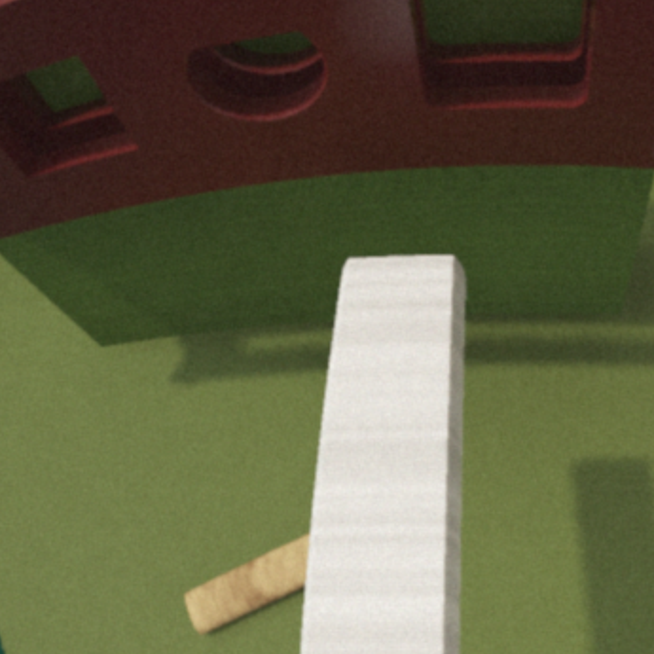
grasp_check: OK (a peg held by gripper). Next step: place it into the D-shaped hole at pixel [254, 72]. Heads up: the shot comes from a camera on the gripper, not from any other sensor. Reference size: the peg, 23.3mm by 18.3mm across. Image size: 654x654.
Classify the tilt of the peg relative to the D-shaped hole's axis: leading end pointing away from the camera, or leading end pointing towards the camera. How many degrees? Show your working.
If it were straight, the peg would be seen about 57° from end-on
It's seen about 47° from end-on
Its tail end leans 57 - 47 = 10° towards the camera, so its leading end points away from the camera
Answer: Away, 10°
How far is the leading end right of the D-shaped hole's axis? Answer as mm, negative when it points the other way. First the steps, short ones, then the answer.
Leading end at [403, 280], D-shaped hole at [254, 72]
Gap along the axis ≈ 33.6 mm
Pushed straight in, it lands at [412, 153]
Its miss has a component of 169.3 px right
Scale that way ≈ 5.03 px/mm
Offset = 169.3 / 5.03 = 33.7 mm
Answer: 33.7
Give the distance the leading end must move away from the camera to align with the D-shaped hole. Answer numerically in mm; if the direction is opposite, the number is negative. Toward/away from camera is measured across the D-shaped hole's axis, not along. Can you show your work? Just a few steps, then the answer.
Leading end at [403, 280], D-shaped hole at [254, 72]
Gap along the axis ≈ 33.6 mm
Pushed straight in, it lands at [412, 153]
Its miss has a component of 65.8 px away from the camera
Scale that way ≈ 3.38 px/mm
Offset = 65.8 / 3.38 = 19.5 mm
Answer: -19.5
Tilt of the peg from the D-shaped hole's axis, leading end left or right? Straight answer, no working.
Right
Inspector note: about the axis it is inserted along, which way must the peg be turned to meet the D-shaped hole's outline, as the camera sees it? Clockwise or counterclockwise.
counterclockwise
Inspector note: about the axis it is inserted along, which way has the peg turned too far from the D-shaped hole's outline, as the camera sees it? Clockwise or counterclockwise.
clockwise
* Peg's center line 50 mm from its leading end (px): [386, 515]
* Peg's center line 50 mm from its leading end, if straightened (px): [392, 534]
